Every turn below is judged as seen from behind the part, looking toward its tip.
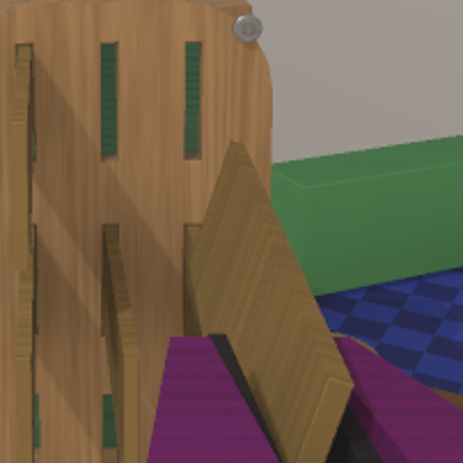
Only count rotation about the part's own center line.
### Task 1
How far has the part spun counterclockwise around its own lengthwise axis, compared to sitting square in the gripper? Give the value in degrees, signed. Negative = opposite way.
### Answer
-16
